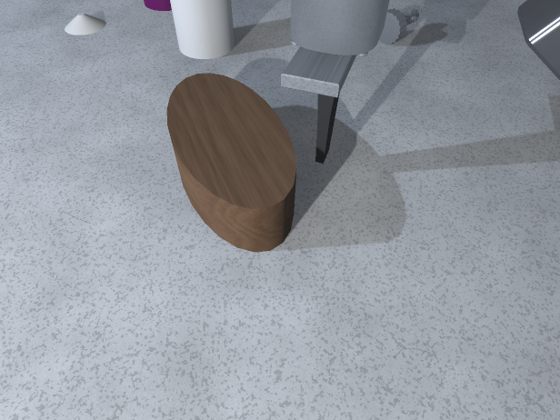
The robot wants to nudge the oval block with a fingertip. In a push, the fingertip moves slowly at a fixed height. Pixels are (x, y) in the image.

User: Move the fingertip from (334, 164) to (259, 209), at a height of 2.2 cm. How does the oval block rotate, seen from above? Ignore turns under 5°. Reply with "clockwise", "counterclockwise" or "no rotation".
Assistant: clockwise
